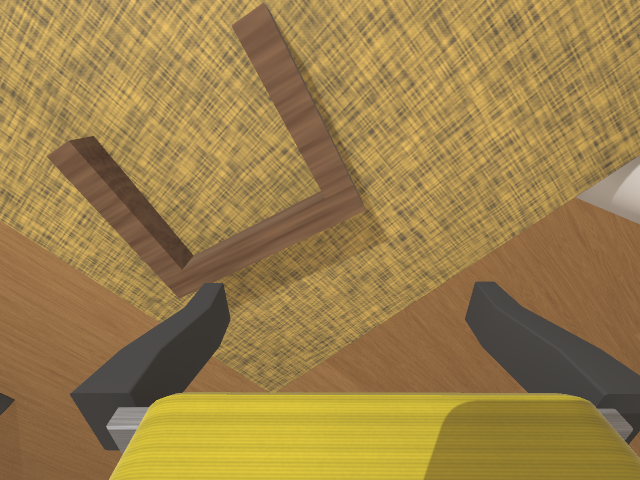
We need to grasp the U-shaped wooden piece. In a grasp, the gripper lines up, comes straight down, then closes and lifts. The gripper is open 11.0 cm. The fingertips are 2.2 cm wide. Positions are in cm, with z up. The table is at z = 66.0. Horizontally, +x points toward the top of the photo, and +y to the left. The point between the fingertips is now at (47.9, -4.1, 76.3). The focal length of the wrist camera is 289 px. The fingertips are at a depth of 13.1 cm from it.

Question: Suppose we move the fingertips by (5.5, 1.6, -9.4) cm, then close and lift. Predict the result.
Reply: It's held firmly, and lifts cleanly.

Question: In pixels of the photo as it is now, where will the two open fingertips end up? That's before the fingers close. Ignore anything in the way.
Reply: (234, 144) and (400, 142)

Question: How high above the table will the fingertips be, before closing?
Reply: 0.8 cm
